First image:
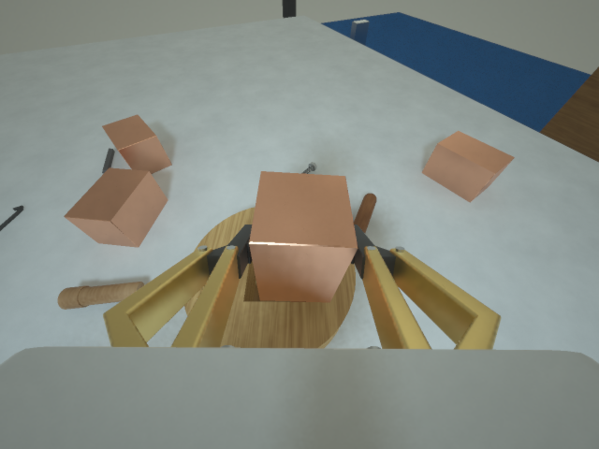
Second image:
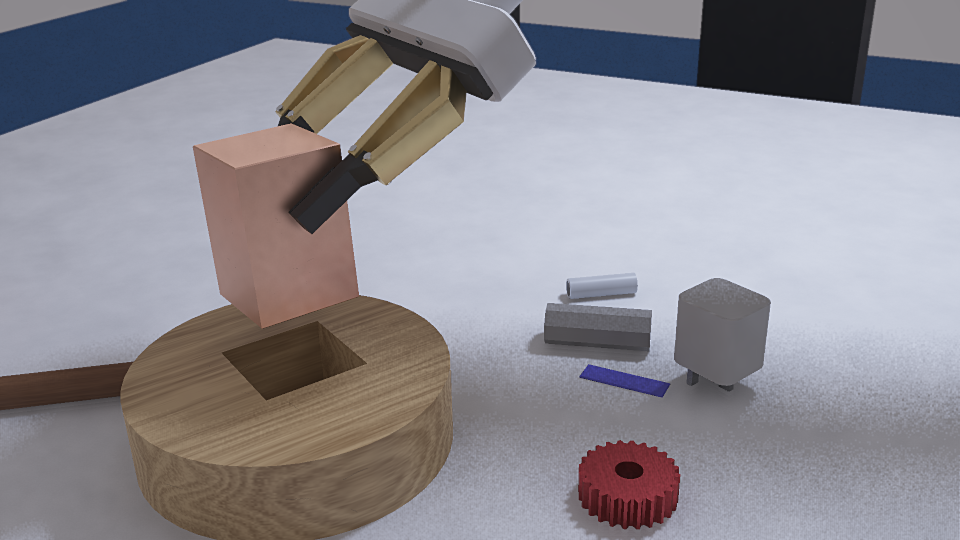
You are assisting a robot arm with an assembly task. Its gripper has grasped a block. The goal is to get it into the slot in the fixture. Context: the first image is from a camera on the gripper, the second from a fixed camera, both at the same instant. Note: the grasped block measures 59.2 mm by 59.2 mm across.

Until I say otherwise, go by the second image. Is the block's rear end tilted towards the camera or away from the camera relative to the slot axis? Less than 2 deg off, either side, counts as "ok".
Away

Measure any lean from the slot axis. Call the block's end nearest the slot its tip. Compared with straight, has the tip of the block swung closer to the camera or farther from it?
closer

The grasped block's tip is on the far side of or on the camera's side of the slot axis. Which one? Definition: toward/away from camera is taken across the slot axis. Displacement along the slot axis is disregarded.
Far side

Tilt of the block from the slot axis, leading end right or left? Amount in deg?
Right, 2 deg

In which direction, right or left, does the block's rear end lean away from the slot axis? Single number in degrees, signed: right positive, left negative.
-2

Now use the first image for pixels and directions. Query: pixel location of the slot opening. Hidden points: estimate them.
[276, 272]

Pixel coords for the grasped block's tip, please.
[295, 269]

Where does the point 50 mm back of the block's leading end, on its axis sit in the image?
[299, 240]

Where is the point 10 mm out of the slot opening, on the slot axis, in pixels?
[276, 268]

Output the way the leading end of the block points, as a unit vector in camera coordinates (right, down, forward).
[-0.07, 0.61, 0.79]

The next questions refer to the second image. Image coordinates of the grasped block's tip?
[288, 296]

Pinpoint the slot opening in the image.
[293, 358]

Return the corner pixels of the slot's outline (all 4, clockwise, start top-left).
[221, 352], [317, 320], [367, 363], [266, 400]

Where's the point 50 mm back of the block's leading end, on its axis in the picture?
[276, 213]

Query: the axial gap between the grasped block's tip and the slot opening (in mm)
27.6 mm

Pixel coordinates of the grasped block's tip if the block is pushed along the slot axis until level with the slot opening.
[293, 338]

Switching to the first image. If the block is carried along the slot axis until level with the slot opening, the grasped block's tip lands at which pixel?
[296, 281]
